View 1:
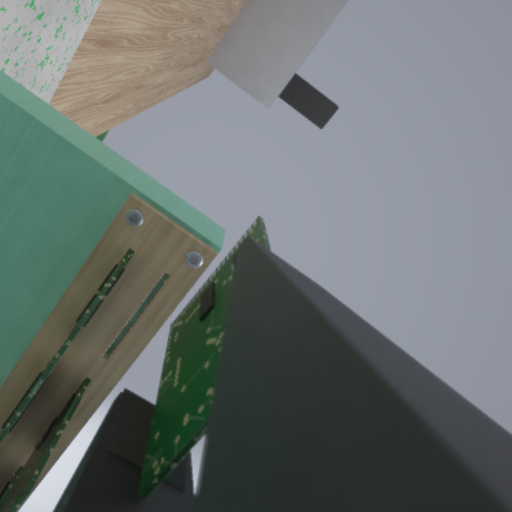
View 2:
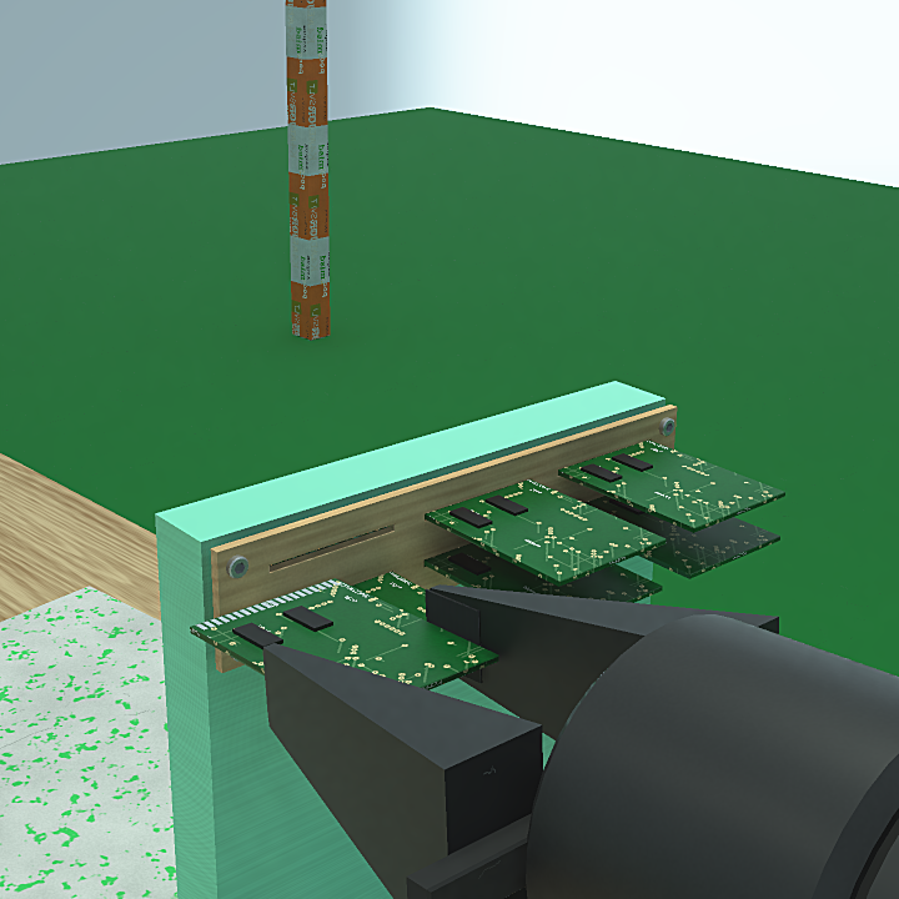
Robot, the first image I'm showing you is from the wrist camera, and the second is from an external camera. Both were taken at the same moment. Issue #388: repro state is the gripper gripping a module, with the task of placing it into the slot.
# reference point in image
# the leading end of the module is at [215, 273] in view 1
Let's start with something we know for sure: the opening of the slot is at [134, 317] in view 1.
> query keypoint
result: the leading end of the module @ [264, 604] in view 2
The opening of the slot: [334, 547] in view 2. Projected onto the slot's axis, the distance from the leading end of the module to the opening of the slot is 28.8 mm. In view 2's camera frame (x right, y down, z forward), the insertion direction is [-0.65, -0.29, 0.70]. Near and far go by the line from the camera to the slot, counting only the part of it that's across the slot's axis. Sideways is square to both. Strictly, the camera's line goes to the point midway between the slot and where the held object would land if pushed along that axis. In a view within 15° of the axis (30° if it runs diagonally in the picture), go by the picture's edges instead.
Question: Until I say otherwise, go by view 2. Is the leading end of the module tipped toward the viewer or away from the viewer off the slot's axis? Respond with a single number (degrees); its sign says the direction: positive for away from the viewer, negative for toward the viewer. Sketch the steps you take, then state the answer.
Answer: Leading end at [264, 604]
50 mm back along its center line: [395, 672]
If it were straight, that would be at [395, 687]
The difference has a component of 7.1 px toward the viewer
At about 3.09 px/mm, that's 7.1 / 3.09 = 2.3 mm
Its rear end leans asin(2.3 / 50) = 3° that way, so its leading end points away from the viewer
=> 3
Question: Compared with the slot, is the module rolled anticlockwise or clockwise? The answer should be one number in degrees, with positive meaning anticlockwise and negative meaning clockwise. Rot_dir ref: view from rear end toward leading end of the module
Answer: -1
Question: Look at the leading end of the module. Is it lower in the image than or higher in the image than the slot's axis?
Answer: Lower
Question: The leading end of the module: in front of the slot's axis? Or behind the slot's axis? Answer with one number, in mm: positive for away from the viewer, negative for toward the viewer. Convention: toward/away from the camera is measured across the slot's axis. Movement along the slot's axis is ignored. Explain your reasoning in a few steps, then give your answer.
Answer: View 2: leading end at [264, 604], slot at [334, 547]
View 1: leading end at [215, 273], slot at [134, 317]
Let g be the gap along the axis, d the offset away from view 2's camera, and s the offset downward in view 2
s ≈ 21.4 mm
In view 2 it looks -7.9 mm out along the axis: 0.69 g + 0.73 d - 0.03 s = -7.9
In view 1 it looks 14.8 mm across the axis (right is positive): -0.77 d - 0.64 s = 14.8
Solving: g = 28.6 mm, d = -37.0 mm
=> -37.0
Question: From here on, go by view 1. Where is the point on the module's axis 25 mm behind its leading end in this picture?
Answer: [213, 318]
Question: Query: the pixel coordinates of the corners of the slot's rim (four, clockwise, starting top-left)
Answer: [164, 272], [169, 275], [106, 359], [102, 356]
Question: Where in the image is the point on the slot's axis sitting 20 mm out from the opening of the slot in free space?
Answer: [120, 346]
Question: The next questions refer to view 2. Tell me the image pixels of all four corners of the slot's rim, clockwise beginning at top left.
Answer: [269, 565], [394, 524], [394, 531], [270, 572]
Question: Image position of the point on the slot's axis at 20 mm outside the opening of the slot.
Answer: [379, 573]
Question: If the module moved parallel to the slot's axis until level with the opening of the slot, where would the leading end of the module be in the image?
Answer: [200, 563]
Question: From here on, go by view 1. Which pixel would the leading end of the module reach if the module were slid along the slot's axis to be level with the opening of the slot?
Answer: [221, 241]
